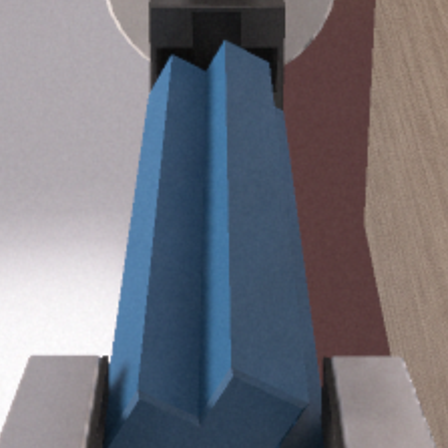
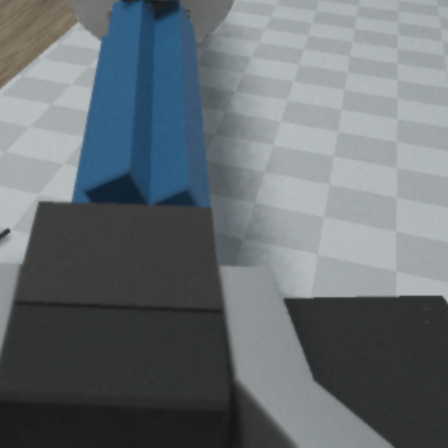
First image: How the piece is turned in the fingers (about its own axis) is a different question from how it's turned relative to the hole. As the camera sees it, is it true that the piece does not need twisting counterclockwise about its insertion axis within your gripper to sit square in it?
No
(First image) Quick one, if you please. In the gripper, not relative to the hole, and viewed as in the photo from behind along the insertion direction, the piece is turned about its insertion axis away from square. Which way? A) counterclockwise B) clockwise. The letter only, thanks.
B
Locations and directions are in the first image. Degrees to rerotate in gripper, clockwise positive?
-28.7°
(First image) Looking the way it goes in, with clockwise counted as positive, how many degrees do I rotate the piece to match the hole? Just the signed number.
-28.7
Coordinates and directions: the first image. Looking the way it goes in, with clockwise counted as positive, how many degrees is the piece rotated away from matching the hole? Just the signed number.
+28.7
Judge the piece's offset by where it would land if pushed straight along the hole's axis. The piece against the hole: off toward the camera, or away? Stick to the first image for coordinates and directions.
away
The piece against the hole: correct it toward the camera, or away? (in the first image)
toward the camera
